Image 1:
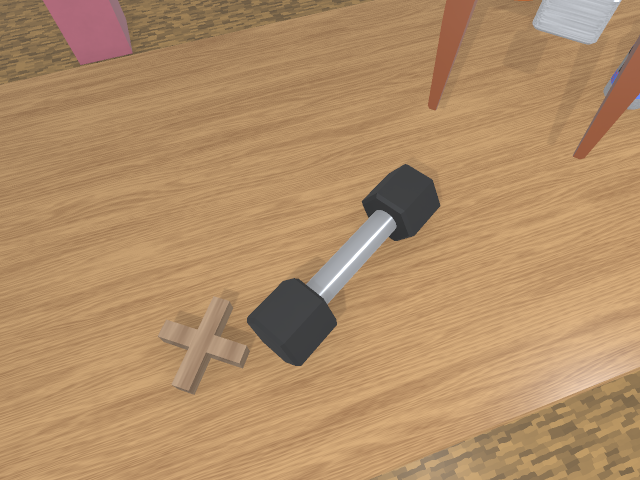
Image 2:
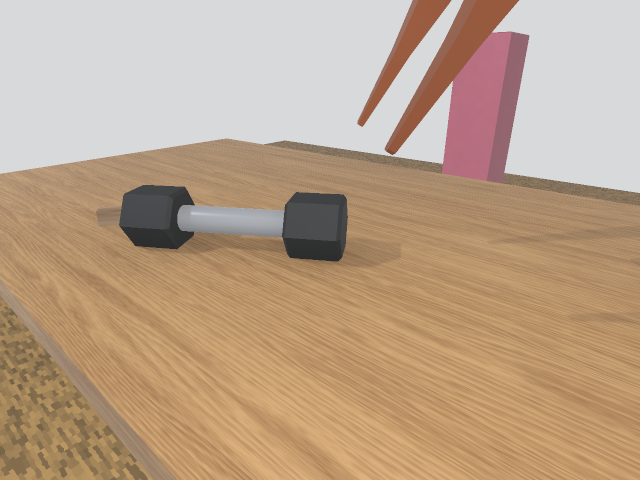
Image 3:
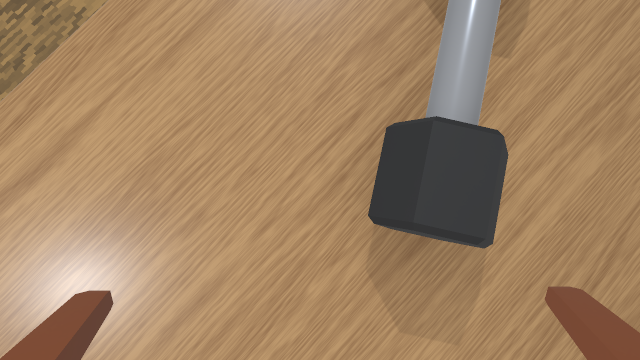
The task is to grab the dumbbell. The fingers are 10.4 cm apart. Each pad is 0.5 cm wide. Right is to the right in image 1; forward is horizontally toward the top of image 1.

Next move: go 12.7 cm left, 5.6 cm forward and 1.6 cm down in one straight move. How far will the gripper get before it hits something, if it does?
All the way
